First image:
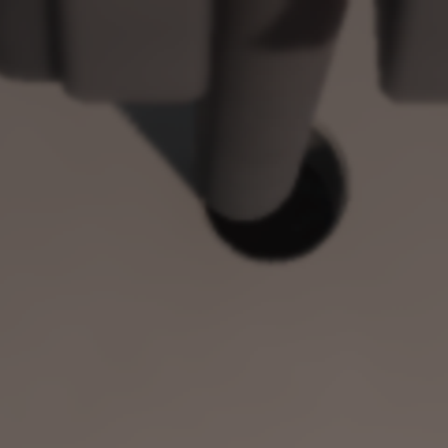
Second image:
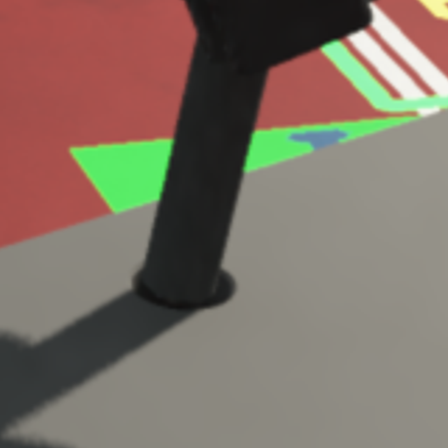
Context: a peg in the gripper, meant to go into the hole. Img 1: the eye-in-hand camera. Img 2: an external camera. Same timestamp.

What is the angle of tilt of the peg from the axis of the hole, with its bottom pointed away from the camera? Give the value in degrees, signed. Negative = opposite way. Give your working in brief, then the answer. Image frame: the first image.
Bottom at (244, 167)
10 mm back along its center line: (256, 100)
If it were straight, that would be at (256, 77)
The difference has a component of 22.3 px closer to the camera
At about 19.9 px/mm, that's 22.3 / 19.9 = 1.1 mm
Its rear end leans asin(1.1 / 10) = 6° that way, so its bottom points farther from the camera
So: 6
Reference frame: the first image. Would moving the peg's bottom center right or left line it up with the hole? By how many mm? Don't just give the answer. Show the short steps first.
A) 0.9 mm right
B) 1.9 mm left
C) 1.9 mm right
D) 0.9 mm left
Bottom at (244, 167), hole at (272, 184)
Gap along the axis ≈ 0.4 mm
Pushed straight in, it lands at (244, 170)
Its miss has a component of 30.8 px left
Scale that way ≈ 16.52 px/mm
Offset = 30.8 / 16.52 = 1.9 mm
So: C
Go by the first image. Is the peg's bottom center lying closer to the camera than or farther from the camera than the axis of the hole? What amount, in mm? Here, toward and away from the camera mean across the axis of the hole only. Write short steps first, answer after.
The first image: bottom at (244, 167), hole at (272, 184)
The second image: bottom at (176, 288), hole at (181, 282)
Let g be the gap along the axis, d the offset away from the first image's camera, and s the offset to the right in the first image
s ≈ -1.9 mm
In the first image it looks 0.7 mm out along the axis: 0.41 g + 0.91 d + 0.02 s = 0.7
In the second image it looks -0.6 mm out along the axis: 0.87 g - 0.05 d + 0.49 s = -0.6
Solving: g = 0.4 mm, d = 0.6 mm
So: Farther, 0.6 mm
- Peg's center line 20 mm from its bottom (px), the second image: (227, 76)
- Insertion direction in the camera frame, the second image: [-0.04, 0.85, 0.53]
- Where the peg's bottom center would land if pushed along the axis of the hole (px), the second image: (176, 293)
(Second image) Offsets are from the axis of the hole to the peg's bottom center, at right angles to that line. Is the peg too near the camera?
Yes
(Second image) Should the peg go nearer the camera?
No
